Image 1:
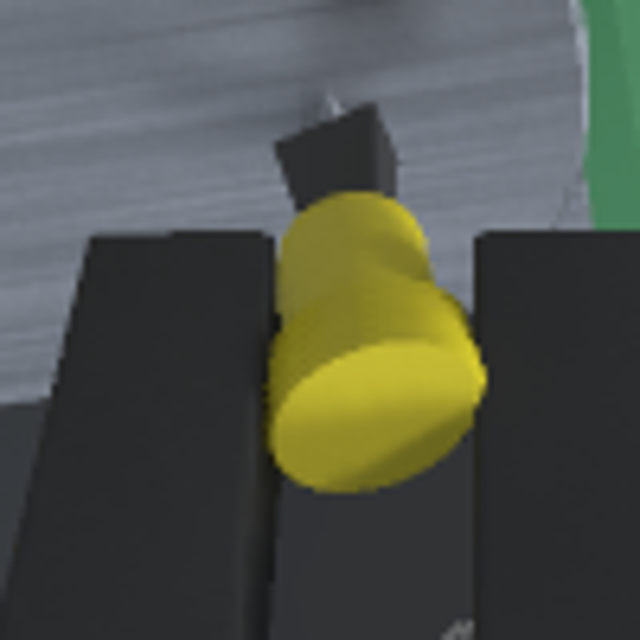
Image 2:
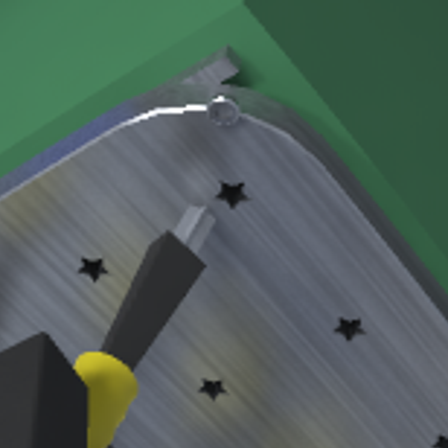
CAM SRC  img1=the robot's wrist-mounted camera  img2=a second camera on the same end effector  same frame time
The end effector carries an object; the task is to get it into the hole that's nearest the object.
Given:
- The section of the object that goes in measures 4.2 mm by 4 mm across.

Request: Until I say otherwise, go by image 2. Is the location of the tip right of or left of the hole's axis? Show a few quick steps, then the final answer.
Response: Tip at x=201, y=214, hole at x=232, y=194
Gap along the axis ≈ 0.8 mm
Pushed straight in, it lands at x=202, y=211
Its miss has a component of 26.1 px left
Scale that way ≈ 7.16 px/mm
Offset = 26.1 / 7.16 = 3.6 mm
Final answer: left
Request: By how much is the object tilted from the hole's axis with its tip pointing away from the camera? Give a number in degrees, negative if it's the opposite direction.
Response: 0
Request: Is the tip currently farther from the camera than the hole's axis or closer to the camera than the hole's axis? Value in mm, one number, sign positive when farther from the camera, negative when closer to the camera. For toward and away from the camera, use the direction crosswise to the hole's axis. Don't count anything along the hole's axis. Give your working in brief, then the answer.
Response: Image 2: tip at x=201, y=214, hole at x=232, y=194
Image 1: tip at x=331, y=119, hole at x=348, y=186
Let g be the gap along the axis, d the offset away from image 2's camera, and s the offset to the right in image 2
s ≈ -3.6 mm
In image 2 it looks 3.6 mm out along the axis: 0.61 g + 0.79 d + 0.01 s = 3.6
In image 1 it looks -4.3 mm out along the axis: 0.41 g - 0.39 d + 0.83 s = -4.3
Solving: g = 0.7 mm, d = 4.1 mm
Final answer: 4.1
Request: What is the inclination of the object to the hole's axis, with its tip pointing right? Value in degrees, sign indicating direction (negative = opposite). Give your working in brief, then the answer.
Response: Tip at x=201, y=214
30 mm back along its center line: x=122, y=350
If it were straight, that would be at x=169, y=364
The difference has a component of 48.7 px left
At about 8.06 px/mm, that's 48.7 / 8.06 = 6.0 mm
Its back end leans asin(6.0 / 30) = 12° that way, so its tip points right
Final answer: 12
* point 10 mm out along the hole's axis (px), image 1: x=336, y=247
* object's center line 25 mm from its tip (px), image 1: x=344, y=213
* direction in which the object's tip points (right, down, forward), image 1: [-0.08, -0.31, 0.95]
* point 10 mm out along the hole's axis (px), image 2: x=223, y=239
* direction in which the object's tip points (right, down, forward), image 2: [0.38, -0.70, 0.61]
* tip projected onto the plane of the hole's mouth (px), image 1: x=332, y=115
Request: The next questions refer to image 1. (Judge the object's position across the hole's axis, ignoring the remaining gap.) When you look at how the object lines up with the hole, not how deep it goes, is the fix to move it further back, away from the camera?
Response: Yes
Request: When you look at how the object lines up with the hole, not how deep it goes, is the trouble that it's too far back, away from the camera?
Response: No
